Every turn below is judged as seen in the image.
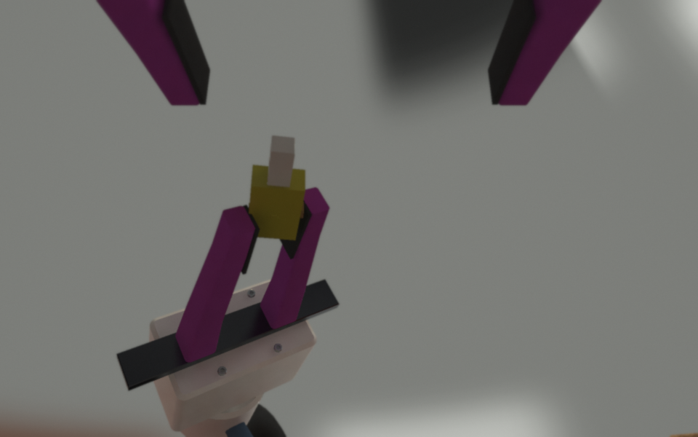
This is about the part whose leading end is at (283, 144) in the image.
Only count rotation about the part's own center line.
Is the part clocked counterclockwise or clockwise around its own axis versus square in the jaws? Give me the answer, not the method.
Clockwise
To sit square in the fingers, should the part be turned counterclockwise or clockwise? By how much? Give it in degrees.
Counterclockwise, 28.0°
